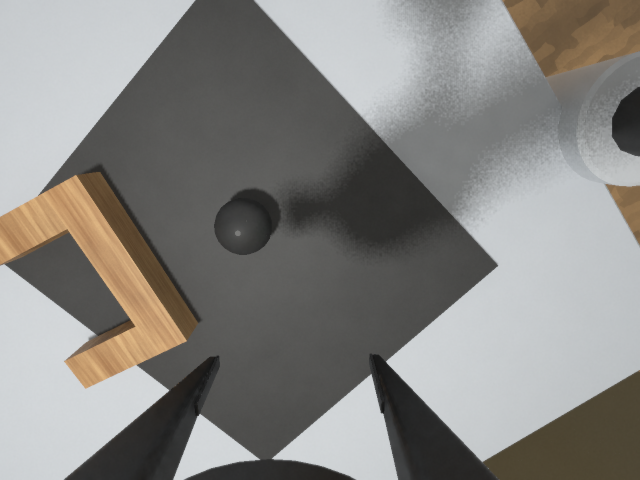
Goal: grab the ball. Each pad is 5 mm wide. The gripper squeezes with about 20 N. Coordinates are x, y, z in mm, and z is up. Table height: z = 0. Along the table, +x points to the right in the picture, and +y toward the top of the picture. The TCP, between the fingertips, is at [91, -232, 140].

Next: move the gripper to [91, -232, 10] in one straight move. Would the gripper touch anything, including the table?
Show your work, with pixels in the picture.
Path of the gripper's tip: [294, 359] to [303, 263]
Height above the table: 140 mm to 10 mm
Nothing is in the way.
Answer: No

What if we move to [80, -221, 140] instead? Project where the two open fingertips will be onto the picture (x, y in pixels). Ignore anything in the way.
[192, 337] and [345, 335]

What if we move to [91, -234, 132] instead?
[224, 355] and [366, 353]

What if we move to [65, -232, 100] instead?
[190, 318] and [310, 316]

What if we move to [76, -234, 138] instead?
[188, 362] and [335, 360]
